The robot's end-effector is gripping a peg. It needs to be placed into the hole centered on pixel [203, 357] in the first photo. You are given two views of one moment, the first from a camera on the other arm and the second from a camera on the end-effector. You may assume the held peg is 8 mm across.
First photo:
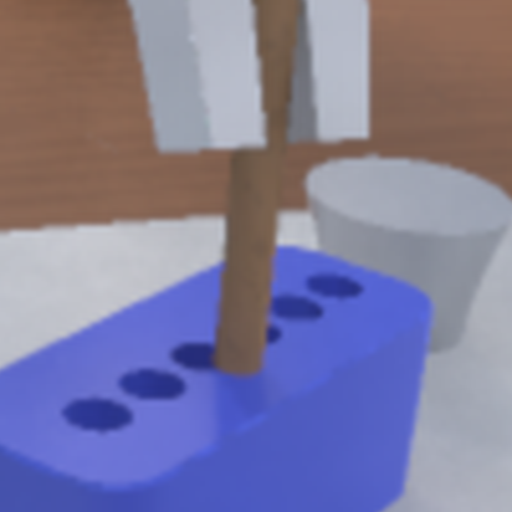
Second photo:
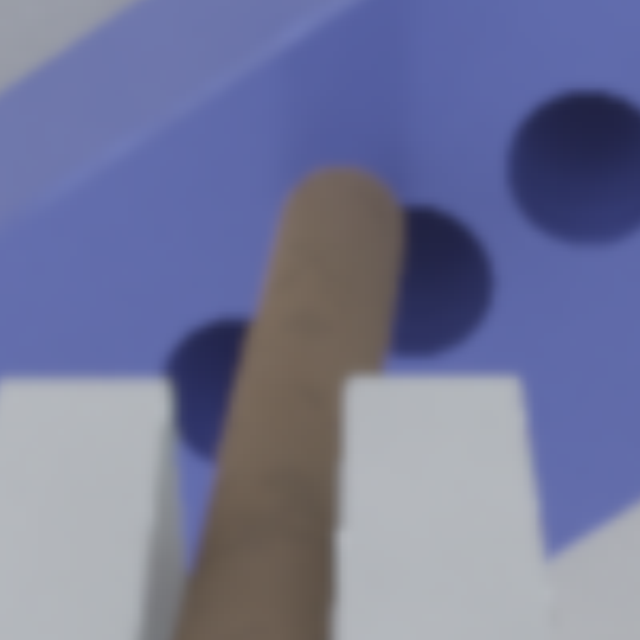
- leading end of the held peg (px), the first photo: (237, 364)
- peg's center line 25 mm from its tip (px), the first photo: (252, 217)
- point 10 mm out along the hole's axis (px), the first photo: (208, 300)
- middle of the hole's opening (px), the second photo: (412, 281)
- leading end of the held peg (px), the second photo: (342, 225)
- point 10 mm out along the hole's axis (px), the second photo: (403, 356)
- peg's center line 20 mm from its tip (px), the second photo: (312, 377)
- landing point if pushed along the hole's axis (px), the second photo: (342, 224)
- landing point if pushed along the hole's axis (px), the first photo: (237, 365)
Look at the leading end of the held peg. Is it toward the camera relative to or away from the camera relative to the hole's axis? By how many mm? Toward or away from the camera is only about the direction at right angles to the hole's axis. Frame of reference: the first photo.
1.7 mm toward
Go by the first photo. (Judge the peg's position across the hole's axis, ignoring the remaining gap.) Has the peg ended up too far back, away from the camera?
No
